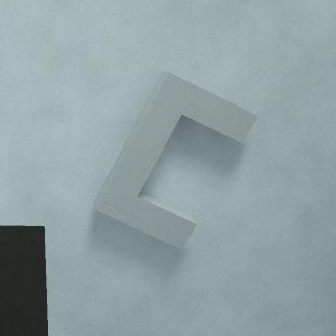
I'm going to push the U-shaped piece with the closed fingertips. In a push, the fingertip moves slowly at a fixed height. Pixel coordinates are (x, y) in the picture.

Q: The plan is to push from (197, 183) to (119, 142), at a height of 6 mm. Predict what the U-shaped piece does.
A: It slides, and turns clockwise by about 25° (seen from above).
